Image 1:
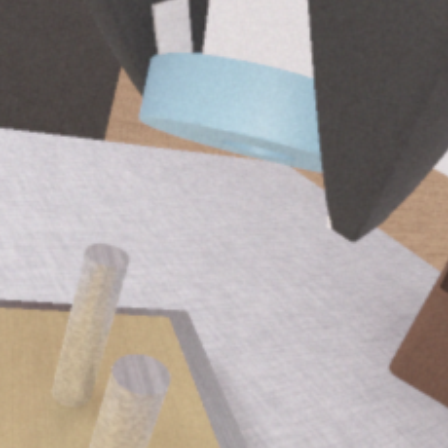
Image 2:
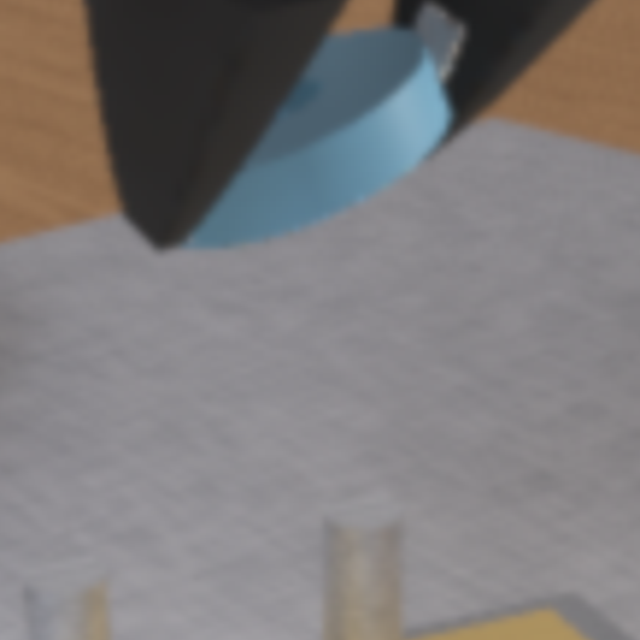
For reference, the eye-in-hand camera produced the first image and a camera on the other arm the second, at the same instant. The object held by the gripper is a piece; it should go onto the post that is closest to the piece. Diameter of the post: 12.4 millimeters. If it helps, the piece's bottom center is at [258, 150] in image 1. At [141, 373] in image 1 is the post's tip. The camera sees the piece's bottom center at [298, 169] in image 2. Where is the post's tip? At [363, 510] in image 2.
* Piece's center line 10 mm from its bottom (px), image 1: [271, 98]
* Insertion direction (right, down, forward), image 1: [-0.33, 0.85, 0.41]
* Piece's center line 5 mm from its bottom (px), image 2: [286, 137]
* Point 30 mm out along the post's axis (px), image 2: [362, 324]
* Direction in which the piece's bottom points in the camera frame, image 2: [0.39, 0.78, 0.49]
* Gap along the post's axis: 51 mm
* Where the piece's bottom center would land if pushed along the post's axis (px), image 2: [304, 490]
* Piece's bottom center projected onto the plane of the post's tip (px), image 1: [183, 358]

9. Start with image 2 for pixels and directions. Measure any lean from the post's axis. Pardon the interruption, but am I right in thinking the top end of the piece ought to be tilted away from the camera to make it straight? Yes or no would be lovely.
Yes

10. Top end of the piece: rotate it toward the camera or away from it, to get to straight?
Away

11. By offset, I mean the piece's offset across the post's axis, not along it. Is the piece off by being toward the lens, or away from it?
Away from the lens, 8 mm.

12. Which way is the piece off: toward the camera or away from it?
Away from the camera, 8 mm.

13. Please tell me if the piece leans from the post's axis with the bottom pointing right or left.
Right

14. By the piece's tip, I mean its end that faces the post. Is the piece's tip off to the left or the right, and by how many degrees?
The right, 19°

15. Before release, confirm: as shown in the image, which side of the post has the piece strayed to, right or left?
Left
